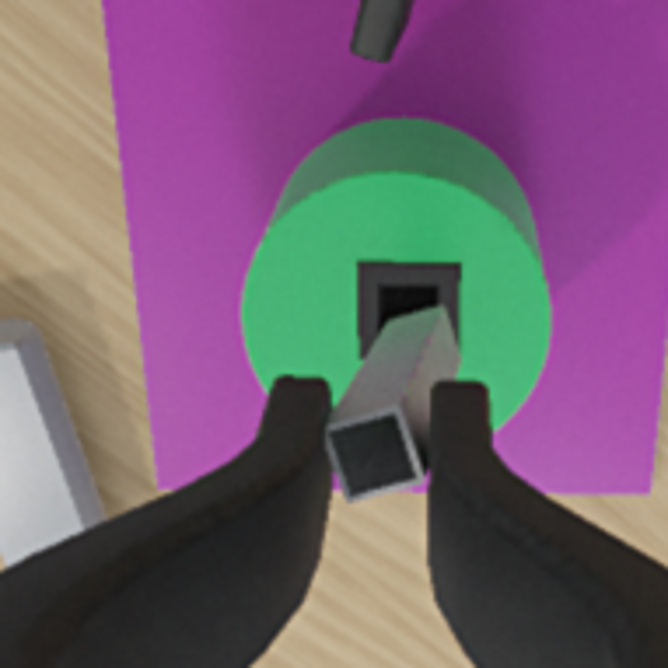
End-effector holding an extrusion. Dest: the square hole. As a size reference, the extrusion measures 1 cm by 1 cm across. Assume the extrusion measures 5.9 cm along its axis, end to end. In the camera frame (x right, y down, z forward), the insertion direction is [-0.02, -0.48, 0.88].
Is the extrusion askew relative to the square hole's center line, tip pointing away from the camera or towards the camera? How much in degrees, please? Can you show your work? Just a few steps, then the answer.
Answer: Tip at (424, 342)
50 mm back along its center line: (383, 432)
If it were straight, that would be at (417, 490)
The difference has a component of 52.2 px towards the camera
At about 7.07 px/mm, that's 52.2 / 7.07 = 7.4 mm
Its back end leans asin(7.4 / 50) = 9° that way, so its tip points away from the camera
Answer: 9 degrees away

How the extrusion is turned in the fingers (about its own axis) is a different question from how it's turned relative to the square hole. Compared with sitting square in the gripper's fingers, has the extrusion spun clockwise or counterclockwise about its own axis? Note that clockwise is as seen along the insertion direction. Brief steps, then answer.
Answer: Across its tip, its midline runs from (395, 350) to (453, 334)
Square in the fingers, that would run from (393, 341) to (454, 344)
So it's rolled about 19° counterclockwise
Answer: Counterclockwise

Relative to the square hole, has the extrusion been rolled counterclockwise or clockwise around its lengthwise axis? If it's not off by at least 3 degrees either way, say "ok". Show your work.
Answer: Across its tip, its midline runs from (395, 350) to (453, 334)
Matched to the square hole, that would run from (393, 341) to (454, 343)
So it's rolled about 18° counterclockwise
Answer: Counterclockwise

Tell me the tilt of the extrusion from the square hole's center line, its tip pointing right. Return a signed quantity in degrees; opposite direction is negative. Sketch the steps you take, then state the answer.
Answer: Tip at (424, 342)
50 mm back along its center line: (383, 432)
If it were straight, that would be at (417, 490)
The difference has a component of 37.4 px left
At about 7.98 px/mm, that's 37.4 / 7.98 = 4.7 mm
Its back end leans asin(4.7 / 50) = 5° that way, so its tip points right
Answer: +5

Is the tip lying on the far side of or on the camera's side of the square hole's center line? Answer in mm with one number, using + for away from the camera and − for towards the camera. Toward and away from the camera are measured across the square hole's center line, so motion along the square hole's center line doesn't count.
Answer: -4.5

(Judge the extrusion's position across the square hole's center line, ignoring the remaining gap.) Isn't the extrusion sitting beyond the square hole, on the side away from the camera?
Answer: No

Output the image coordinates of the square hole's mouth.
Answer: (408, 314)

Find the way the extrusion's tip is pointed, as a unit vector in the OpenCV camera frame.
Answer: [0.06, -0.34, 0.94]

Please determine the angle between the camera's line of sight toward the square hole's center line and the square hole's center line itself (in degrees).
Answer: 21

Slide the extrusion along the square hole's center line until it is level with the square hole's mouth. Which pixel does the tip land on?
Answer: (426, 291)

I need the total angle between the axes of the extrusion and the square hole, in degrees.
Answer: 10
